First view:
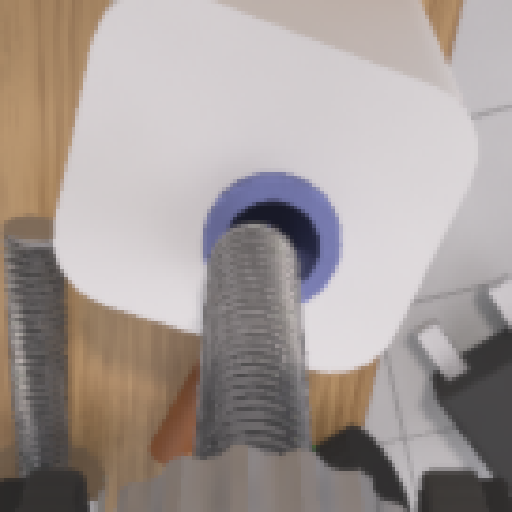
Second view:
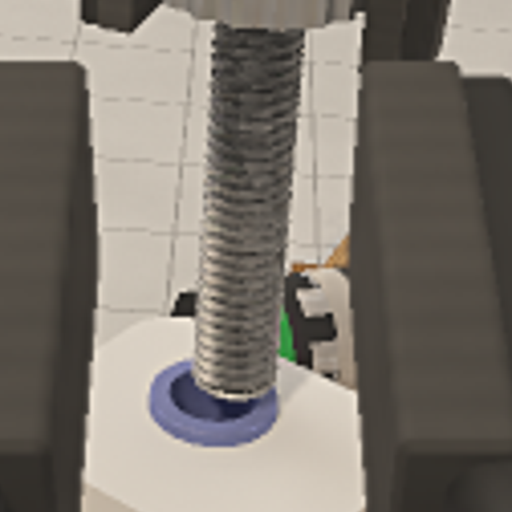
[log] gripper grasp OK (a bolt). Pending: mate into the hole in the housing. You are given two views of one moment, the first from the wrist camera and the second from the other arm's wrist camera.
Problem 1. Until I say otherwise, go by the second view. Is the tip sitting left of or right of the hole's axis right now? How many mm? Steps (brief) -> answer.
Tip at (234, 377), hole at (214, 393)
Gap along the axis ≈ 3.7 mm
Pushed straight in, it lands at (232, 393)
Its miss has a component of 18.2 px right
Scale that way ≈ 5.32 px/mm
Offset = 18.2 / 5.32 = 3.4 mm
So: right, 3.4 mm

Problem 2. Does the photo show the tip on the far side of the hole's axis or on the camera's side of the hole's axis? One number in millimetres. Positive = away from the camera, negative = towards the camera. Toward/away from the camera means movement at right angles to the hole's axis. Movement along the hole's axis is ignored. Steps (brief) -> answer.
The second view: tip at (234, 377), hole at (214, 393)
The first view: tip at (253, 265), hole at (271, 248)
Let g be the gap along the axis, d the offset away from the second view's camera, and s the offset to the right in the second view
s ≈ 3.4 mm
In the second view it looks 3.3 mm out along the axis: 0.81 g + 0.59 d = 3.3
In the first view it looks 2.9 mm out along the axis: 0.41 g + 0.88 d + 0.23 s = 2.9
Solving: g = 3.5 mm, d = 0.8 mm
So: 0.8
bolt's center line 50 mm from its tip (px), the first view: (253, 434)
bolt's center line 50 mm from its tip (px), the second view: (251, 139)
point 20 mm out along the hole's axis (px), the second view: (222, 305)
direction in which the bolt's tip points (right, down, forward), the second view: [-0.06, 0.87, 0.48]
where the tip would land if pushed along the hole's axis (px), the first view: (253, 256)

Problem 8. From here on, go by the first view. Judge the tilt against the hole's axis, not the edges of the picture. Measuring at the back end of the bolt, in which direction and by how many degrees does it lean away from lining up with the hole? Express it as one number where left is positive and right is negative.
-2°

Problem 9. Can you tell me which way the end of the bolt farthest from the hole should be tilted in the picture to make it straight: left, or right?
Left
